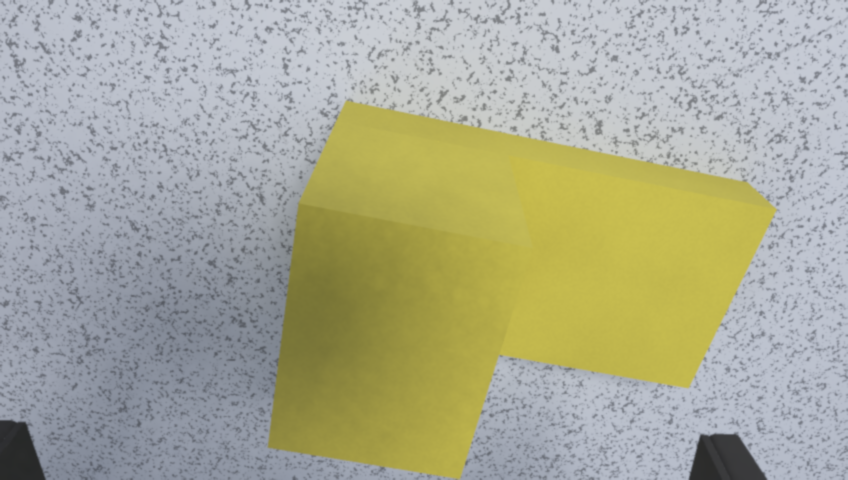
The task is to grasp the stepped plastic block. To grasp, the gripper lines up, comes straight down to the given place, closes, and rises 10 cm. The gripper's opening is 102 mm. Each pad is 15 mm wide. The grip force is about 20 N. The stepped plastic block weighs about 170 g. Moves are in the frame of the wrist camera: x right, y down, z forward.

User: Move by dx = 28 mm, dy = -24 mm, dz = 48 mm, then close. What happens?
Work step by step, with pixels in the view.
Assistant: Open fingertips: [280, 284] and [726, 291]
Their height above the table: 30 mm
Way in: clear.
The fingers overlap it by 32 mm from their tips.
Width at the pads: 41 mm
Once gripped, the pads press on it about 5° from head-on.
Weight: about 170 g
Center of mass: [466, 270], 16 mm horizontally from the middle of where it's gripped
The pads can hold that.
Answer: It's held firmly, and lifts cleanly.

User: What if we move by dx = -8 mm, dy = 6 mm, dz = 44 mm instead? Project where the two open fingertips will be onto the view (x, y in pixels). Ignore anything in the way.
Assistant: [118, 421] and [576, 430]

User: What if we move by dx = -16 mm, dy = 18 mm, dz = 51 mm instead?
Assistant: [96, 463] and [532, 472]
